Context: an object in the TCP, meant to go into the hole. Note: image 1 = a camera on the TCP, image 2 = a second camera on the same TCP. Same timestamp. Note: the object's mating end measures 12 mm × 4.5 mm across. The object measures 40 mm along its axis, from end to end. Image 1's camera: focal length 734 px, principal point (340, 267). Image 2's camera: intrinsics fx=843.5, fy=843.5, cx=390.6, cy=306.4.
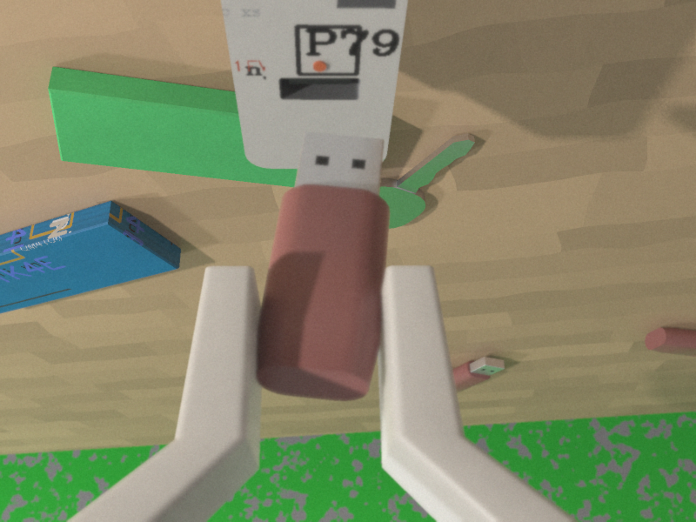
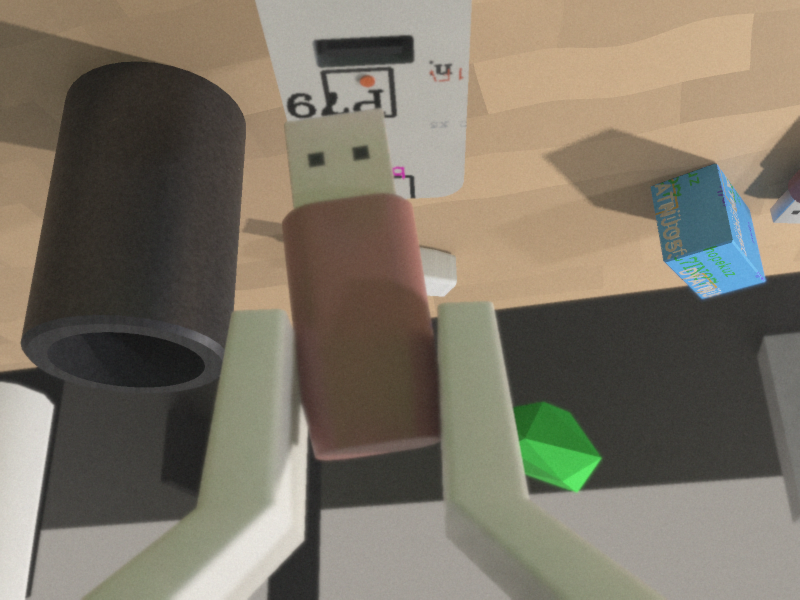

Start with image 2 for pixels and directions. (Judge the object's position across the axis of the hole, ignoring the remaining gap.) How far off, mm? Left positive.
3.6 mm
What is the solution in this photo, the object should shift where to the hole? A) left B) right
B
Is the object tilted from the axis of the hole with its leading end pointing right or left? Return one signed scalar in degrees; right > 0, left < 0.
-7
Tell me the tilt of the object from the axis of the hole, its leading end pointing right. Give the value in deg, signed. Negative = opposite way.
-7
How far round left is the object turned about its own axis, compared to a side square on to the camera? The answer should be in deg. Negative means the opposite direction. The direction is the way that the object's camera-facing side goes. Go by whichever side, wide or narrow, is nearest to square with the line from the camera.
+2
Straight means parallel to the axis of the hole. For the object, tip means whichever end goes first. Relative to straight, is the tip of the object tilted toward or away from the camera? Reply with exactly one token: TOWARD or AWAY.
TOWARD
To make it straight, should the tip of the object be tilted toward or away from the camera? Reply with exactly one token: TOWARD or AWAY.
AWAY
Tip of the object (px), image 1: (343, 144)
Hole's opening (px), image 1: (319, 89)
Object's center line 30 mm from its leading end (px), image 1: (321, 314)
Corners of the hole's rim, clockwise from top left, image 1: (278, 77), (360, 78), (359, 100), (280, 99)
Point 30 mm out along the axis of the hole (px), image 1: (320, 257)
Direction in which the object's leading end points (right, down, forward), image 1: [0.10, -0.82, 0.57]
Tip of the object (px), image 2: (334, 123)
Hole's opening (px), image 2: (364, 51)
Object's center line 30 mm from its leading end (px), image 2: (366, 360)
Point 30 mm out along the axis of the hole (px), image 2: (364, 260)
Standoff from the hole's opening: 10.9 mm
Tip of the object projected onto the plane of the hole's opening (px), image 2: (335, 53)
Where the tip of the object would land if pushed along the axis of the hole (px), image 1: (342, 88)
